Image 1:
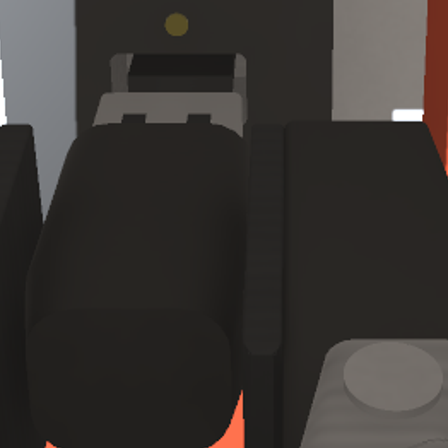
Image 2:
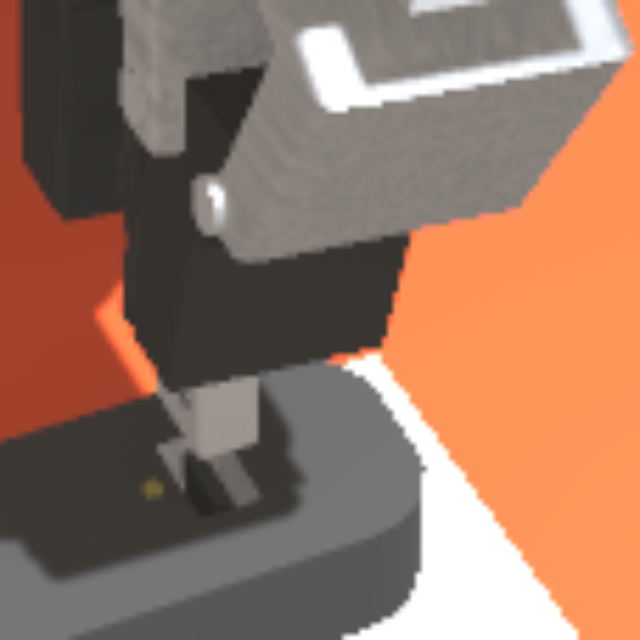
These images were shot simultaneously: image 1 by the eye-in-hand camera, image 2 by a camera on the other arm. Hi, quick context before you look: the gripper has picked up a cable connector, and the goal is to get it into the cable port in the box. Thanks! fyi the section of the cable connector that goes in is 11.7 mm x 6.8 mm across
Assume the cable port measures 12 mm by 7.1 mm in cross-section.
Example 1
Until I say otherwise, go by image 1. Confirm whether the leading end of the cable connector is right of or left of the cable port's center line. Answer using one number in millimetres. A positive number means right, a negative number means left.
0

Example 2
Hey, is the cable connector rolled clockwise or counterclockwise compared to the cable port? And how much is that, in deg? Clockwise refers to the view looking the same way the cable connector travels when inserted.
0 degrees
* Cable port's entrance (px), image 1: [179, 90]
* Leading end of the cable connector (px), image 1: [172, 128]
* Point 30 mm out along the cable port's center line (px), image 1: [147, 268]
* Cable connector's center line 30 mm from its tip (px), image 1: [138, 334]
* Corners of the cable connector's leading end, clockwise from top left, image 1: [100, 91], [242, 91], [243, 164], [105, 164]
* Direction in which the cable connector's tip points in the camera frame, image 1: [-0.01, -0.38, 0.92]
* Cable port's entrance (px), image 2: [208, 472]
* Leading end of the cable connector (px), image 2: [207, 416]
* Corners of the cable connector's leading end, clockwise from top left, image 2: [154, 391], [214, 372], [260, 442], [199, 462]
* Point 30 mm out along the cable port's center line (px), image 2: [199, 238]
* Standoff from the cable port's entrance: 8 mm
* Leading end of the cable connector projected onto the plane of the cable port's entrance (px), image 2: [209, 472]
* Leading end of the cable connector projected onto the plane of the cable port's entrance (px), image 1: [179, 91]
